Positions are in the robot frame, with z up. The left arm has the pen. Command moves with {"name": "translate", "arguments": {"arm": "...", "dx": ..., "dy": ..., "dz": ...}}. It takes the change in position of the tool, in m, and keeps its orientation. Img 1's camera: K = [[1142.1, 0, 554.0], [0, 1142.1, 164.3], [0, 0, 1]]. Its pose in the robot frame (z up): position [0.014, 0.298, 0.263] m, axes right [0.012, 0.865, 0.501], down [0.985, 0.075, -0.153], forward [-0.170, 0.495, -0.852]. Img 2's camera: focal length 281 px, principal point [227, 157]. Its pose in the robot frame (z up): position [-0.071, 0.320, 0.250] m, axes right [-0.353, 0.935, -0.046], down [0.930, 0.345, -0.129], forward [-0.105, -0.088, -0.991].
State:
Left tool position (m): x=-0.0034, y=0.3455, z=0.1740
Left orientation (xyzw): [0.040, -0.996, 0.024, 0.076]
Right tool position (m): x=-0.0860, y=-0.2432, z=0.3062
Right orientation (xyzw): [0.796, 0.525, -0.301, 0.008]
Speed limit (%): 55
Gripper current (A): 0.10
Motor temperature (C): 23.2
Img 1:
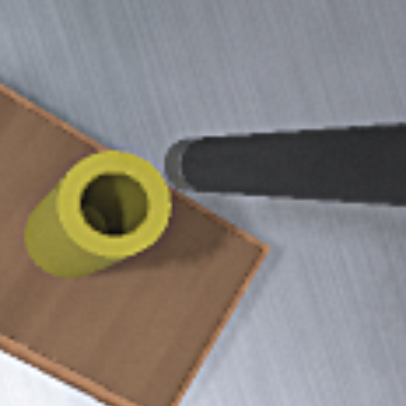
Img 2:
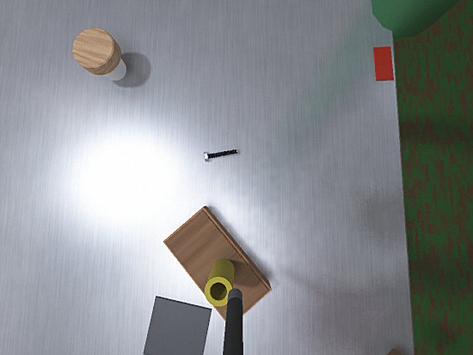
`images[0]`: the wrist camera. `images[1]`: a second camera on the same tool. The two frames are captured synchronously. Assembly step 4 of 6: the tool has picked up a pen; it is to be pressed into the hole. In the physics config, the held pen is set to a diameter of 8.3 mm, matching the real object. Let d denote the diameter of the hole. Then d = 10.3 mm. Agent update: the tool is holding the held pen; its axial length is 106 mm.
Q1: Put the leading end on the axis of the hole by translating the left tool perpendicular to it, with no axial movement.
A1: {"name": "translate", "arguments": {"arm": "left", "dx": 0.0054, "dy": -0.0090, "dz": 0.0000}}
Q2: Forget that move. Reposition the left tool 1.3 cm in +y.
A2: {"name": "translate", "arguments": {"arm": "left", "dx": 0.0000, "dy": 0.0130, "dz": 0.0000}}
